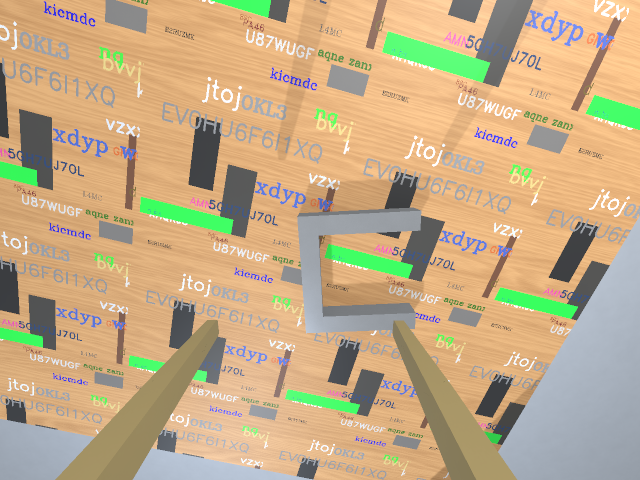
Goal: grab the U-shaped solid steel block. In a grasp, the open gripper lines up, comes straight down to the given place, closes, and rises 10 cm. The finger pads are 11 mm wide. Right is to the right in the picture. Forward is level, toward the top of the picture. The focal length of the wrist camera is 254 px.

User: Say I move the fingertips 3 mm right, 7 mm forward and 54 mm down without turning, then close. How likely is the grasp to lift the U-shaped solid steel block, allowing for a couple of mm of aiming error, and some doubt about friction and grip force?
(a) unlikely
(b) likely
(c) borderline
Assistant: c
